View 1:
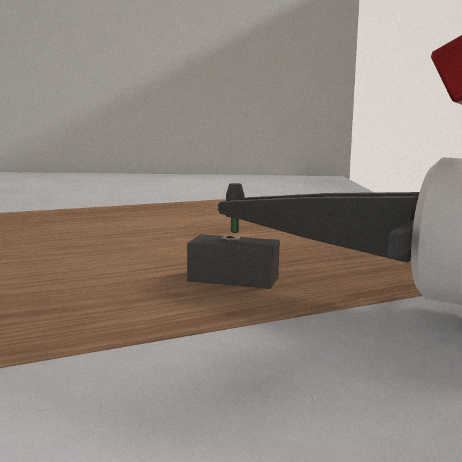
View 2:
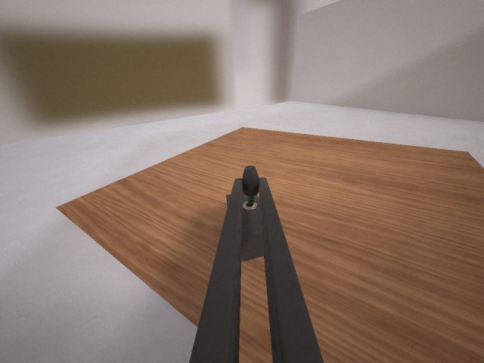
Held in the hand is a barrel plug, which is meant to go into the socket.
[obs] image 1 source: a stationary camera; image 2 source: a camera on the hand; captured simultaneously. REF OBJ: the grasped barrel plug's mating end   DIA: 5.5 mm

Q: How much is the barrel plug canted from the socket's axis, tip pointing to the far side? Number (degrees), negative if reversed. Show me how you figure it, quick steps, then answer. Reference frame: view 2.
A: Tip at (251, 203)
30 mm back along its center line: (250, 170)
If it were straight, that would be at (250, 170)
The difference has a component of 0.1 px to the far side
At about 0.6 px/mm, that's 0.1 / 0.6 = 0.2 mm
Its back end leans asin(0.2 / 30) = 0° that way
Final answer: 0
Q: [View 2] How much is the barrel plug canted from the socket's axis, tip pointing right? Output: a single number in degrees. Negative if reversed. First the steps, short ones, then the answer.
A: Tip at (251, 203)
30 mm back along its center line: (250, 170)
If it were straight, that would be at (250, 170)
The difference has a component of 0.1 px left
At about 1.34 px/mm, that's 0.1 / 1.34 = 0.1 mm
Its back end leans asin(0.1 / 30) = 0° that way
Final answer: 0
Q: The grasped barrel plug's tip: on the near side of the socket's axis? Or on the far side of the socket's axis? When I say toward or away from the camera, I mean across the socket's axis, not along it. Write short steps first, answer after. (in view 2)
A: View 2: tip at (251, 203), socket at (249, 204)
View 1: tip at (234, 232), socket at (230, 237)
Let g be the gap along the axis, d the offset away from view 2's camera, and s the offset to the right in view 2
s ≈ 1.5 mm
In view 2 it looks 1.2 mm out along the axis: 0.8 g + 0.6 d = 1.2
In view 1 it looks 2.9 mm across the axis (right is positive): -0.86 d + 0.51 s = 2.9
Solving: g = 3.4 mm, d = -2.5 mm
Final answer: near side
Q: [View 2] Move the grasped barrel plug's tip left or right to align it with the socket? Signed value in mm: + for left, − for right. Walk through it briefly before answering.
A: Tip at (251, 203), socket at (249, 204)
Gap along the axis ≈ 3.3 mm
Pushed straight in, it lands at (251, 206)
Its miss has a component of 1.7 px right
Scale that way ≈ 1.19 px/mm
Offset = 1.7 / 1.19 = 1.4 mm
Final answer: 1.4
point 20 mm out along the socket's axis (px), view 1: (230, 207)
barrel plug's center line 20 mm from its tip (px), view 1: (235, 202)
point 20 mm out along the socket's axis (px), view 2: (248, 184)
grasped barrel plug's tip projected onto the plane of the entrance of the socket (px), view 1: (234, 237)
